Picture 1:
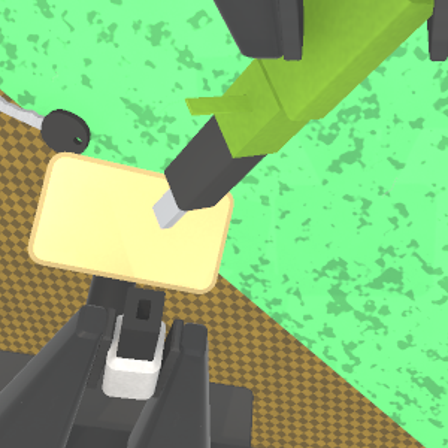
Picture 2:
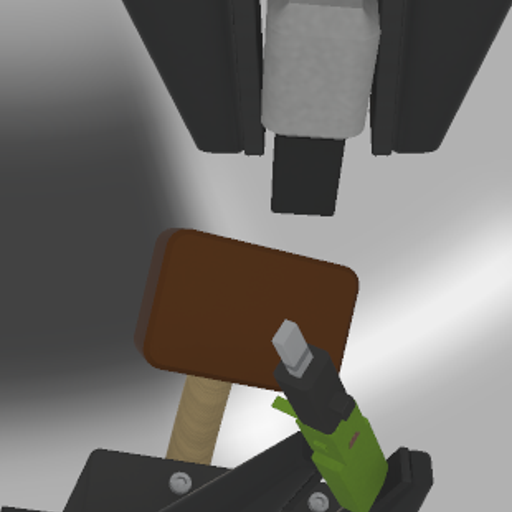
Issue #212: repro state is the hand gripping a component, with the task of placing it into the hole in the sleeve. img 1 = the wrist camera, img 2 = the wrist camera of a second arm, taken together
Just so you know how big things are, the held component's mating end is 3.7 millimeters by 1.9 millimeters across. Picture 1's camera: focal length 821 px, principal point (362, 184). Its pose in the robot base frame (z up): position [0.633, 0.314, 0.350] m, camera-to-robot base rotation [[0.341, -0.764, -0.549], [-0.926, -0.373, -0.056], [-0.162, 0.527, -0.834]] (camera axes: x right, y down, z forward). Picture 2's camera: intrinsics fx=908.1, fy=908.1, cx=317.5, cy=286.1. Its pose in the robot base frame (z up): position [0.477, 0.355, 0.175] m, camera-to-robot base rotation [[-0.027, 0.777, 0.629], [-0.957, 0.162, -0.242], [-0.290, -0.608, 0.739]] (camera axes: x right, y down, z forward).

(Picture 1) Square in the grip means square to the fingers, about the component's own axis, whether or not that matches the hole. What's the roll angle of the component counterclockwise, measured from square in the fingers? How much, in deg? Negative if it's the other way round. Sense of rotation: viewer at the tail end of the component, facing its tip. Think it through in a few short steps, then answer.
Across its tip, its midline runs from (157, 205) to (166, 229)
Square in the fingers, that would run from (163, 206) to (159, 228)
So it's rolled about 31° counterclockwise
Answer: 31
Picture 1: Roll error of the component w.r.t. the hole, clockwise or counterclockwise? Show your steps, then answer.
Across its tip, its midline runs from (157, 205) to (166, 229)
Matched to the hole, that would run from (163, 206) to (159, 228)
So it's rolled about 31° counterclockwise
Answer: Counterclockwise
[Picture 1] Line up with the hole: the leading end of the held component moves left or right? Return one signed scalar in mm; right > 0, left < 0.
0.1
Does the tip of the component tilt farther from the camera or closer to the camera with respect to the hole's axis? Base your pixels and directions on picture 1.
Farther
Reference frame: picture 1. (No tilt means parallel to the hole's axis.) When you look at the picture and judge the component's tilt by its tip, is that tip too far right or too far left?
The tip is too far left.
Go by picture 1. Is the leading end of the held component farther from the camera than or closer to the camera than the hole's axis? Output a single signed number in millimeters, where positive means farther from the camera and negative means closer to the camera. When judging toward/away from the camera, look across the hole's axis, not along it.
-2.8
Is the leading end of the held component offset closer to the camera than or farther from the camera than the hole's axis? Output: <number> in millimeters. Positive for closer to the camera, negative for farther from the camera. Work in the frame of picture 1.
2.8
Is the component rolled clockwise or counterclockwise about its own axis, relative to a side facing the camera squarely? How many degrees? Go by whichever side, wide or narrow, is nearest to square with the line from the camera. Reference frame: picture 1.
Clockwise, 32 degrees
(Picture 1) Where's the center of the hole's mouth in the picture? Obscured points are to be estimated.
(143, 309)
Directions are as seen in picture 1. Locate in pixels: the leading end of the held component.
(161, 217)
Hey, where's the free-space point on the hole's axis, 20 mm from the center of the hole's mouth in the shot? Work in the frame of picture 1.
(157, 241)
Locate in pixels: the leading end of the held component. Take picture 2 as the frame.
(284, 332)
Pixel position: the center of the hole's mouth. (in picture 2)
(303, 185)
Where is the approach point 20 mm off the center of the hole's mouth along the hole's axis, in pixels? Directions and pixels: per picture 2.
(290, 304)
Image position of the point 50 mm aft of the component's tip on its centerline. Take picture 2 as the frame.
(359, 475)
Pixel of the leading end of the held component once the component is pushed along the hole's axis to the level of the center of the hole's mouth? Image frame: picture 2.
(301, 166)
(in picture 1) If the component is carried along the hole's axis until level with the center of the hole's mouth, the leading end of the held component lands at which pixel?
(140, 323)
